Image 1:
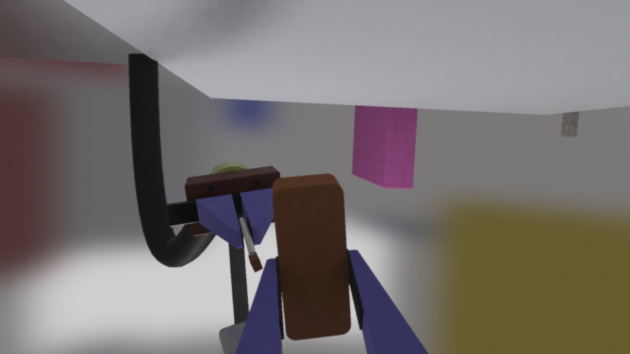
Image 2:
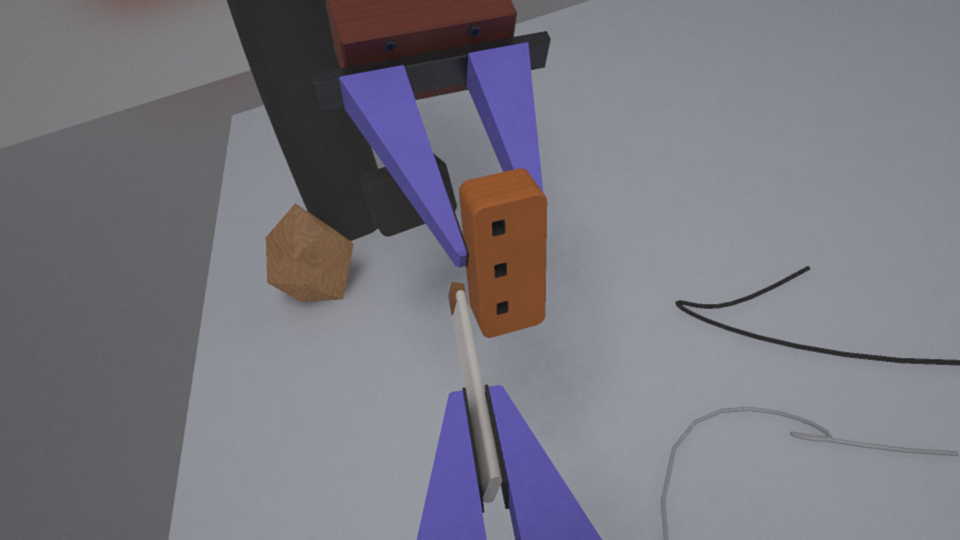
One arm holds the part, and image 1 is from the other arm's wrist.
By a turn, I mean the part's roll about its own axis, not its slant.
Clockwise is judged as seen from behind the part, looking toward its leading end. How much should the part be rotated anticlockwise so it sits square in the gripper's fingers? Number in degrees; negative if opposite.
17
